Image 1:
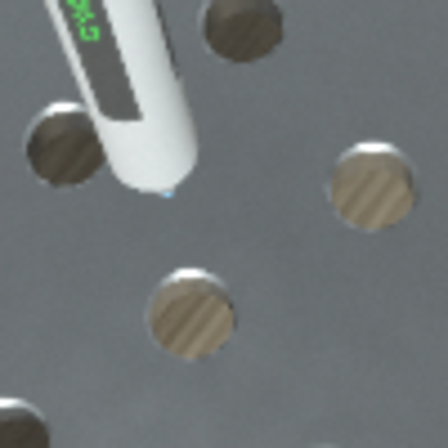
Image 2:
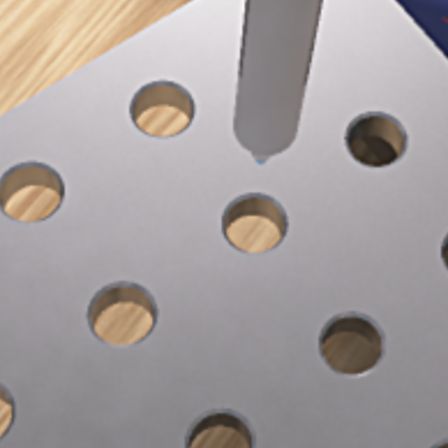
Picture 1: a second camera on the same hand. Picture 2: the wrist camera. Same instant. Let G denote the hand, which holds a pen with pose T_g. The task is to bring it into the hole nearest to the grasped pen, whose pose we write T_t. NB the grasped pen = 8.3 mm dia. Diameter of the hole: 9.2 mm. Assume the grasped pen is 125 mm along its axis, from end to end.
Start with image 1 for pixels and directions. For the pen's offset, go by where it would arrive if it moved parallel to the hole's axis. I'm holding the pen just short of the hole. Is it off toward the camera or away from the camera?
It's off away from the camera.
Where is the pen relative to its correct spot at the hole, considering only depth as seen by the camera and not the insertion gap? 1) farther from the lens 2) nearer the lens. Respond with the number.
1
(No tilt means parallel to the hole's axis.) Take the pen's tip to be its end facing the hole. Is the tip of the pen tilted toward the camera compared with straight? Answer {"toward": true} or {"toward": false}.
{"toward": true}
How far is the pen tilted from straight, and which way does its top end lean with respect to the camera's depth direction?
3 degrees, top end away from the camera
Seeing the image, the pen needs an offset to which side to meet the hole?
The left
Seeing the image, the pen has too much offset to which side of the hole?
The right
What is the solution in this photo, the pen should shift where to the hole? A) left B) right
A
